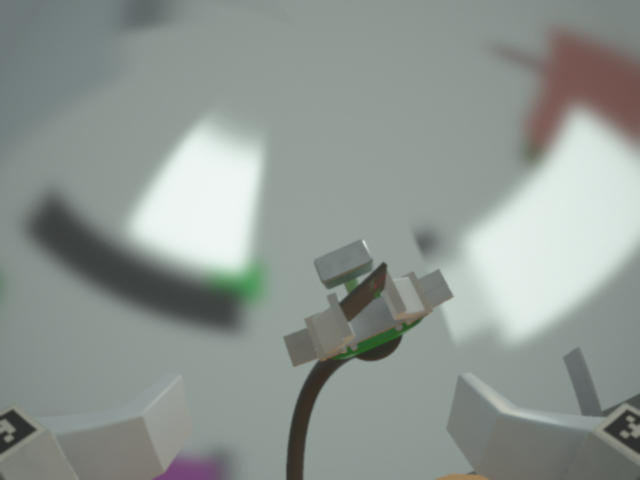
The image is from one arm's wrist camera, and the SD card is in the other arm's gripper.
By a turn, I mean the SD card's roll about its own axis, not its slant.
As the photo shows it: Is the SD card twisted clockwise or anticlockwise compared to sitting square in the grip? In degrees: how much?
20° anticlockwise
